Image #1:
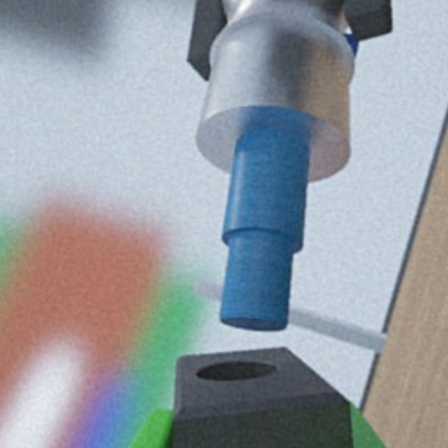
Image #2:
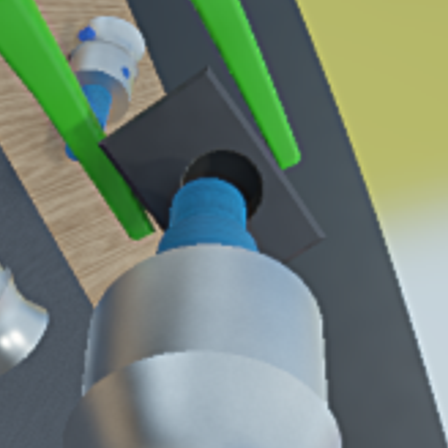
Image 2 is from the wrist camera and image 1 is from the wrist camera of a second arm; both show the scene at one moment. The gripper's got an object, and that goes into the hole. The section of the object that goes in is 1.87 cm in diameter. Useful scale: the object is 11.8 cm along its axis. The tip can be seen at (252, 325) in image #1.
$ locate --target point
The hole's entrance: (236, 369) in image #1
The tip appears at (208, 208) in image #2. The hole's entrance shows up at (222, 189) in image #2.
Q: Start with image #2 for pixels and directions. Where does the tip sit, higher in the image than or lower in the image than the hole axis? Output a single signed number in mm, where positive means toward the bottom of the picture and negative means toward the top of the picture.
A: +4

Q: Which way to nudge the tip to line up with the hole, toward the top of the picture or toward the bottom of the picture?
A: up

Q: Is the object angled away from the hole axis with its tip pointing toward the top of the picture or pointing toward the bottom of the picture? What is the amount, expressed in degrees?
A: 21.5 degrees up

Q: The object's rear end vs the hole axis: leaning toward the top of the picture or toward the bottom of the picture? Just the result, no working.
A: down
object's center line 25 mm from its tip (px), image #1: (262, 237)
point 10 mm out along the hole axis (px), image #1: (234, 330)
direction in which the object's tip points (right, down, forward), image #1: [-0.11, 0.89, -0.44]
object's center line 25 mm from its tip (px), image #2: (206, 262)
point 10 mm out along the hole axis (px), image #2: (222, 194)
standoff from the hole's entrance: 11 mm
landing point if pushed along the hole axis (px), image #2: (208, 202)
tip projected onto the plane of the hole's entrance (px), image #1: (255, 367)

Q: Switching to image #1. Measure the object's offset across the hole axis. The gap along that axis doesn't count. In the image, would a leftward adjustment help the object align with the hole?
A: Yes

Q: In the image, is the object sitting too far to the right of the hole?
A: Yes

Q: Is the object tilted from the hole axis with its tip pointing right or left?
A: left

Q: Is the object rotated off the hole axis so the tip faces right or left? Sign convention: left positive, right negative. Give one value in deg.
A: +10.2
